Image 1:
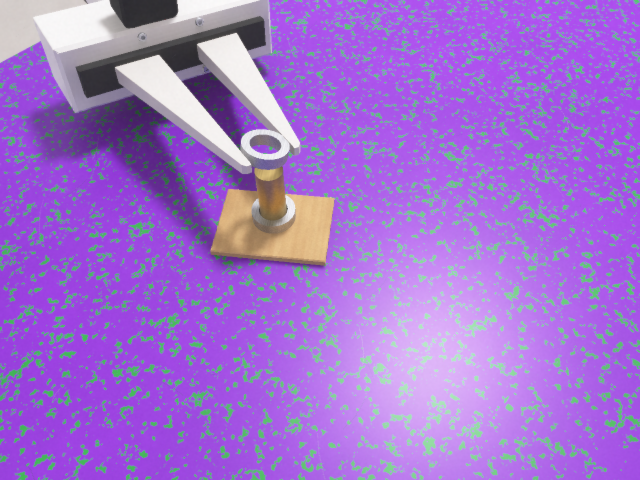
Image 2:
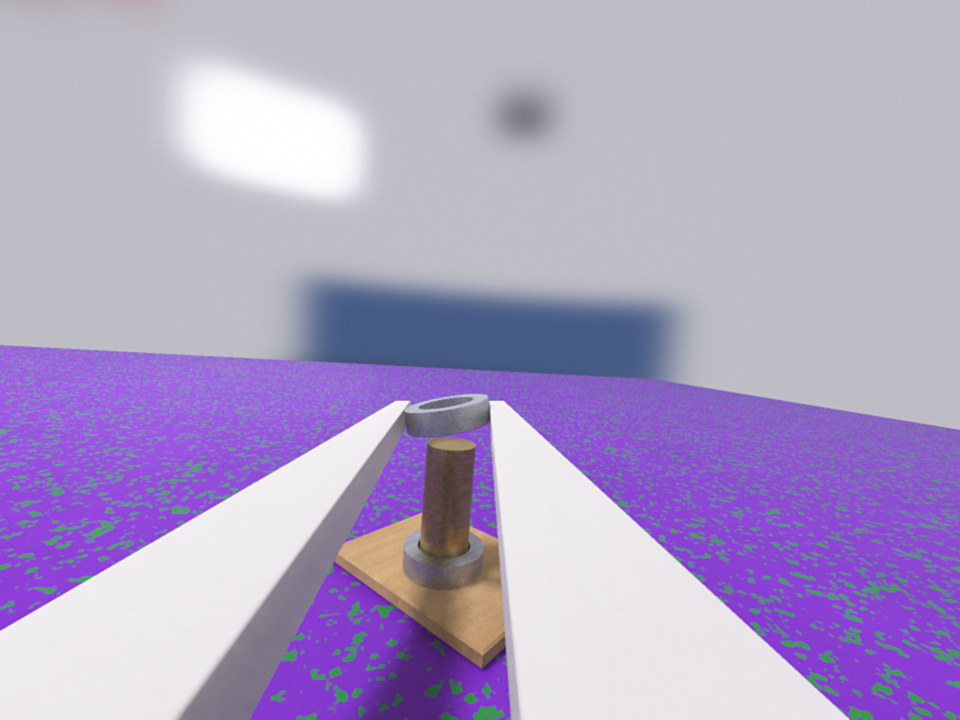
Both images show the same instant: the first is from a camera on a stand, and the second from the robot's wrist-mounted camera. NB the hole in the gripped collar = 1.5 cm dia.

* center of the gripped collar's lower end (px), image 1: x=264, y=154
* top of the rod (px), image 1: x=268, y=170
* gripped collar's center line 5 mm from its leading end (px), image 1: x=265, y=146
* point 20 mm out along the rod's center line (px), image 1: x=265, y=139
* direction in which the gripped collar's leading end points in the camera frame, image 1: [-0.18, 0.69, 0.71]
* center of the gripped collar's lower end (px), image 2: x=449, y=425
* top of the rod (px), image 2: x=451, y=443
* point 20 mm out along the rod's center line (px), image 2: x=456, y=373
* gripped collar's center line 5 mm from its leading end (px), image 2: x=446, y=407
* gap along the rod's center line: 6.1 mm
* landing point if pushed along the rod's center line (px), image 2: x=448, y=447
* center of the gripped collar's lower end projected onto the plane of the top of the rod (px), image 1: x=265, y=163

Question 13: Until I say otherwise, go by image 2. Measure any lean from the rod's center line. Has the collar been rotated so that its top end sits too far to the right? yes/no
no

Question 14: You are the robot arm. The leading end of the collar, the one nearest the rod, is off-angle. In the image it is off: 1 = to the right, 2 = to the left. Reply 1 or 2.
1

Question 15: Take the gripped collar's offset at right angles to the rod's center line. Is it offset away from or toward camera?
Toward

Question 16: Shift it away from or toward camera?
Away

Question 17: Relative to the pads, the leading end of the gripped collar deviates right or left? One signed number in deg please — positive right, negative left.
9

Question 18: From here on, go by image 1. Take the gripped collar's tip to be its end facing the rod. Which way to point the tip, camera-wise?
Away from the camera.

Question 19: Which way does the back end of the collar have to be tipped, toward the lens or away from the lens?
Toward the lens
